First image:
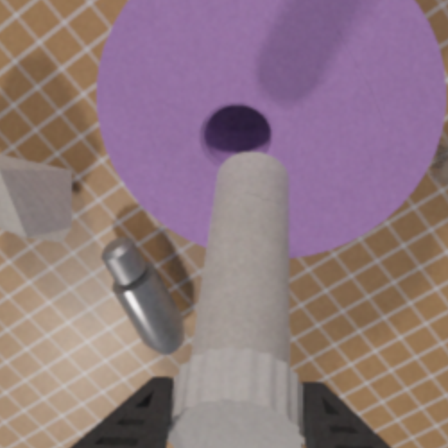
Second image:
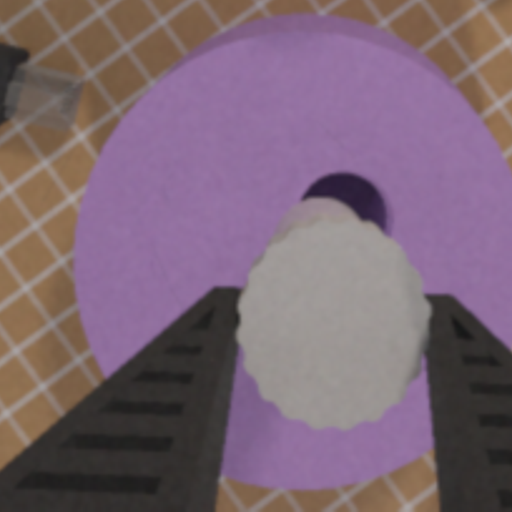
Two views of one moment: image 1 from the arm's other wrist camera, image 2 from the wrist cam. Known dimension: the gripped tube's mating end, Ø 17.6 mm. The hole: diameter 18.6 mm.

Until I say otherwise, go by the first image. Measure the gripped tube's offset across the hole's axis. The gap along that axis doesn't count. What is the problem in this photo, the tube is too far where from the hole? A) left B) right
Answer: B
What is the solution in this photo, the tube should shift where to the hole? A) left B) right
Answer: A
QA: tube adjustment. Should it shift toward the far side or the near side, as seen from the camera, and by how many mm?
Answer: Near side, 1 mm
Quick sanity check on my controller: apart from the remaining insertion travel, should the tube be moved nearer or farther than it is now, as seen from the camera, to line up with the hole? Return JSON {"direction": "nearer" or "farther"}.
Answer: {"direction": "nearer"}
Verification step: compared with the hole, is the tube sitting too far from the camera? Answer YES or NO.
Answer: YES
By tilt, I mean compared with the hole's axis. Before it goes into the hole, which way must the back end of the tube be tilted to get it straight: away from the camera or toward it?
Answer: The back end must be tilted 13° toward the camera.
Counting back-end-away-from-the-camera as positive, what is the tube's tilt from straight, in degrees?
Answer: 13 degrees
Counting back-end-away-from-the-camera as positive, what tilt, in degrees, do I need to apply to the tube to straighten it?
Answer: -13 degrees
